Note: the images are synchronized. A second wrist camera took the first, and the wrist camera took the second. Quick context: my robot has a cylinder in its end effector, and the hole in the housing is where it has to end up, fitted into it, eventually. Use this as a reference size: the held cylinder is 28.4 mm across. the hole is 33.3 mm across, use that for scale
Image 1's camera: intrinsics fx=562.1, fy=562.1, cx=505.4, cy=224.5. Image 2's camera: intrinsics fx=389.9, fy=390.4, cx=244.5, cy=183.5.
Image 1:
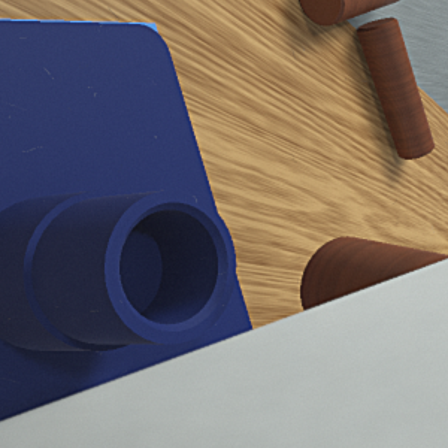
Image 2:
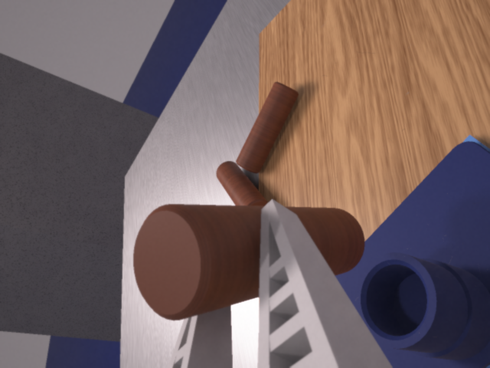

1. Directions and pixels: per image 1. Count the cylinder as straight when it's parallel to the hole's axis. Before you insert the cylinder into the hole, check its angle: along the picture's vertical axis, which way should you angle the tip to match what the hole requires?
Down
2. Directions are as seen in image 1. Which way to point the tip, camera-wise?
Toward the camera.
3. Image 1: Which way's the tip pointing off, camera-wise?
Away from the camera.
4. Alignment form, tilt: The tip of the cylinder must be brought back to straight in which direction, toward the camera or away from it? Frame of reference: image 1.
The tip must be brought back 21.3° toward the camera.
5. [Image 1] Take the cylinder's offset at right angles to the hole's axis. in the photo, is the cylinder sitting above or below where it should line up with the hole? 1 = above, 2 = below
2
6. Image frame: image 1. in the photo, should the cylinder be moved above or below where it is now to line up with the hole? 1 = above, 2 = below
1
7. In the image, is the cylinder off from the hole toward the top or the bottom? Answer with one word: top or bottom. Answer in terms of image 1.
bottom
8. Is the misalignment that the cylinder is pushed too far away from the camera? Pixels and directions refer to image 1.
Yes
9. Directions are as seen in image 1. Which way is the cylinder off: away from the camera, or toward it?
away
